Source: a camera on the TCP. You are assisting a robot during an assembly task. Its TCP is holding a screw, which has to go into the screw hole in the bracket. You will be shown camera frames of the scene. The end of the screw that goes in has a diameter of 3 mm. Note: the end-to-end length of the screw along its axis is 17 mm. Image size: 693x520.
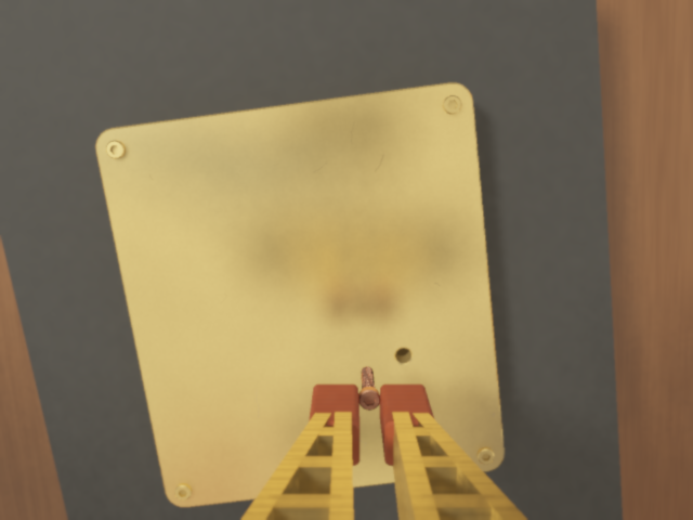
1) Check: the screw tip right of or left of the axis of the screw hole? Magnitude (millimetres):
left, 9.8 mm
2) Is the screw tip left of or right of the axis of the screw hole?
left
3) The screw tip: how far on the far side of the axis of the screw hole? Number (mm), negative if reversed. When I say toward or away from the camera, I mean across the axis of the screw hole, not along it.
-6.5
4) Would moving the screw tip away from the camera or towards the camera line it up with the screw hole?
away
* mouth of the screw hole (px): (403, 356)
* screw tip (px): (367, 372)
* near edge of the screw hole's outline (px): (402, 348)
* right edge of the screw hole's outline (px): (411, 354)
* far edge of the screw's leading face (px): (368, 377)
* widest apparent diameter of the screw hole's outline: 16 px
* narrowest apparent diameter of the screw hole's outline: 15 px
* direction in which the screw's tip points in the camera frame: [0.00, -0.19, 0.98]
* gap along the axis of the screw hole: 24.0 mm
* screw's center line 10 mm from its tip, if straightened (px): (368, 388)
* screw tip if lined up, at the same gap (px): (412, 390)
